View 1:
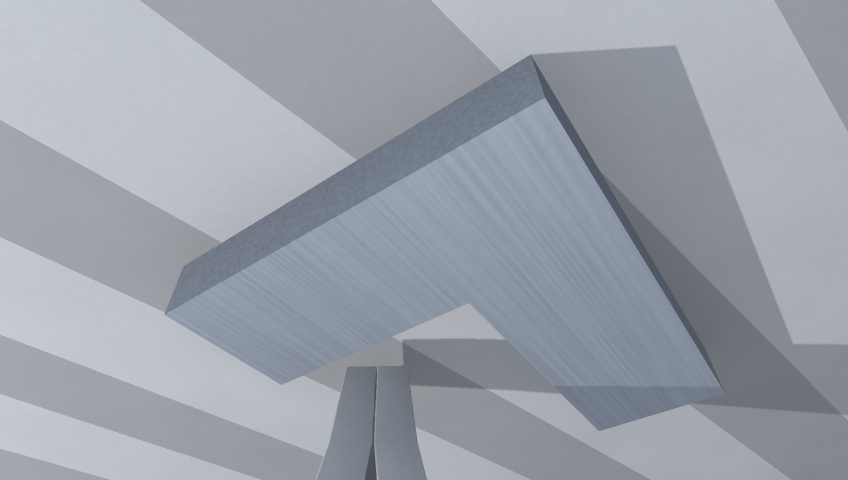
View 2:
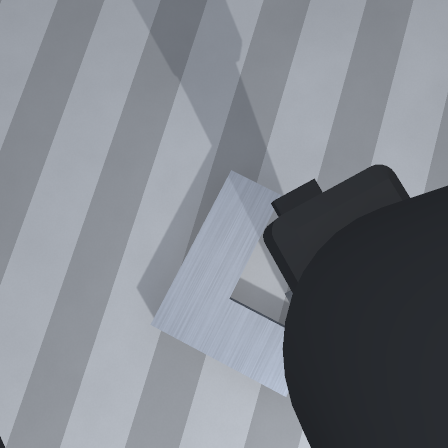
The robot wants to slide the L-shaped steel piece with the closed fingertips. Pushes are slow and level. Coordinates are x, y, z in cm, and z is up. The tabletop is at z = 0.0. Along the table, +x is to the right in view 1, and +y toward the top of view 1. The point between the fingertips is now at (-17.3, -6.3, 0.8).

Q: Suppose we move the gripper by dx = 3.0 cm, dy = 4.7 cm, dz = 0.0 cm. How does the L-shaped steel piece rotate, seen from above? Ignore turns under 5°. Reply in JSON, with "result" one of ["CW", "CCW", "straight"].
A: {"result": "straight"}
